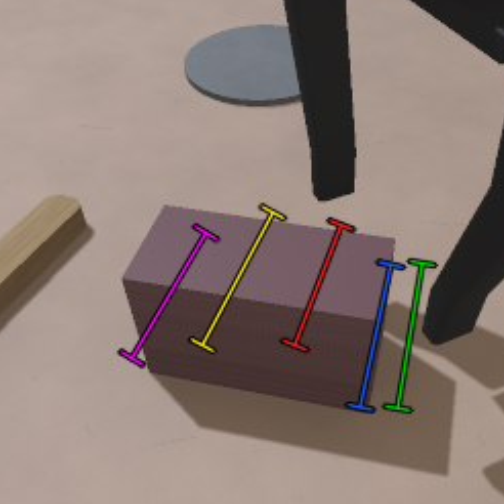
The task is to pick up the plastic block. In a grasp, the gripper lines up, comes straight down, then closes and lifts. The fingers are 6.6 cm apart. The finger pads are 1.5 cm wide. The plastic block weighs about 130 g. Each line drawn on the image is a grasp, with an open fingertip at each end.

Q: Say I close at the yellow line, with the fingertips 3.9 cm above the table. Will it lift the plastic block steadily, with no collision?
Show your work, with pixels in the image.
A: Open fingertips: (202, 345) and (272, 212)
Way in: clear.
The fingers overlap it by 1.0 cm from their tips.
Width at the pads: 3.7 cm
Once gripped, the pads press on it head-on.
Weight: about 130 g
Center of mass: (266, 309), 0.9 cm horizontally from the middle of where it's gripped
The pads can hold that.
Answer: Yes.
